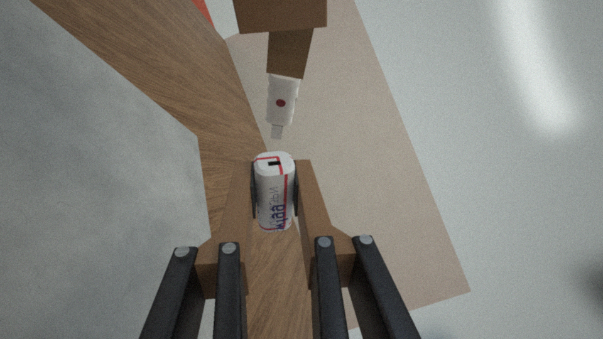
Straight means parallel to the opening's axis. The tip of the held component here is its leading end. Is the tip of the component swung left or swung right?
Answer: It's swung left.
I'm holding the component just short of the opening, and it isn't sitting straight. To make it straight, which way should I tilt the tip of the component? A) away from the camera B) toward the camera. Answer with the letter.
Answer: B
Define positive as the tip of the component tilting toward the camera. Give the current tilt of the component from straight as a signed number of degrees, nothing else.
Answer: -18
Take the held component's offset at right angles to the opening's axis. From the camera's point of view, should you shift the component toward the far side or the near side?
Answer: The near side
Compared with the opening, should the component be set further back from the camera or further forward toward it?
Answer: Further forward
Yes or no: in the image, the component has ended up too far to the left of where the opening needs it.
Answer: No
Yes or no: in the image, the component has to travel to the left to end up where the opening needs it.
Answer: Yes
